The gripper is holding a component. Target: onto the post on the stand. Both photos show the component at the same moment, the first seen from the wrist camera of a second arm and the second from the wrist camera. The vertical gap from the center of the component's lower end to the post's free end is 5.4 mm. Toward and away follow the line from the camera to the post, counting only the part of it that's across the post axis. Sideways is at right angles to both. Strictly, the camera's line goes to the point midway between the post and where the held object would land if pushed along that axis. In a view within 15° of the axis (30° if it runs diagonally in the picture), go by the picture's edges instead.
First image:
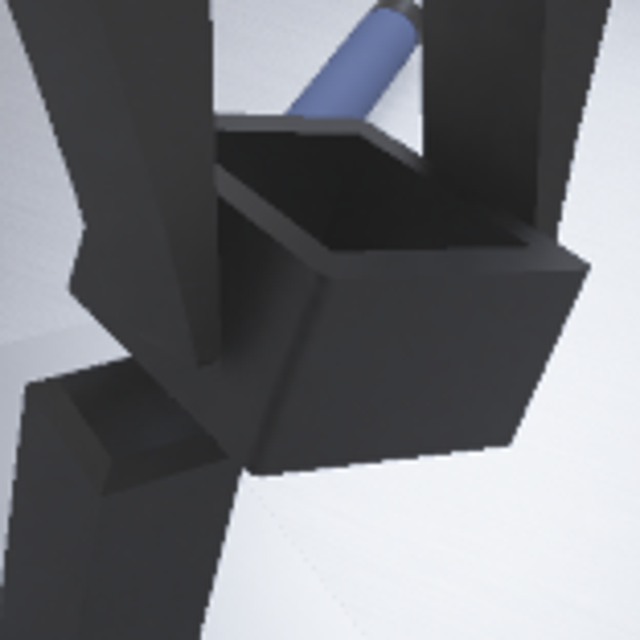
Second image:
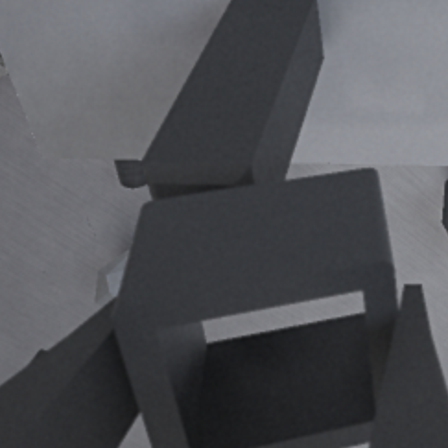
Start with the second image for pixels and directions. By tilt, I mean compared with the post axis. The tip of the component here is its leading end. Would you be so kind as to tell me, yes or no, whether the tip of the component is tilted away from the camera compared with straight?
Yes
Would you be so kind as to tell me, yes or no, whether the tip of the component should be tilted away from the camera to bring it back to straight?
No
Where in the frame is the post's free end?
(201, 212)
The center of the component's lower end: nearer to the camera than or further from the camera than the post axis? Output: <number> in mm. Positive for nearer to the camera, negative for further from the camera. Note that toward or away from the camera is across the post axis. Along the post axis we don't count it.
-0.5
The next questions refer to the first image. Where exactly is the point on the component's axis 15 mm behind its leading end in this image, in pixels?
(336, 218)
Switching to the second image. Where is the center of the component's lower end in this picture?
(277, 269)
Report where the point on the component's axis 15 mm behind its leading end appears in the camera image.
(275, 357)
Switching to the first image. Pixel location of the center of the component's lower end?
(282, 365)
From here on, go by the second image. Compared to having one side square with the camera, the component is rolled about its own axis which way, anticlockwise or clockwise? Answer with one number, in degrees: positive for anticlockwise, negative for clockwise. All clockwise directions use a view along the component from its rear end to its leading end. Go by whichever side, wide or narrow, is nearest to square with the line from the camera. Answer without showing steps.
8
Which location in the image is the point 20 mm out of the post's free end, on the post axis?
(146, 340)
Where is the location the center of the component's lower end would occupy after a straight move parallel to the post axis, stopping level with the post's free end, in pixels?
(286, 238)
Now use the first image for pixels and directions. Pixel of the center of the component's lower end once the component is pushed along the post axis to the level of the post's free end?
(271, 408)
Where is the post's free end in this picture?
(136, 402)
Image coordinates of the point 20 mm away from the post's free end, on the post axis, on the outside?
(167, 231)
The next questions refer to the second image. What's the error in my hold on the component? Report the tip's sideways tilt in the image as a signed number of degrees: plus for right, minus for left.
-10°
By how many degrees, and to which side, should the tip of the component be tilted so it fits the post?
10° to the right
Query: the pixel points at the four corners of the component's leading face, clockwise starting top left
(138, 201), (378, 164), (393, 325), (182, 367)
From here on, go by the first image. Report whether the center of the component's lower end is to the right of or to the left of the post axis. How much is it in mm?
right, 12.1 mm
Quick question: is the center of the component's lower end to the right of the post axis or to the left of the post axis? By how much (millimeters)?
right, 12.1 mm
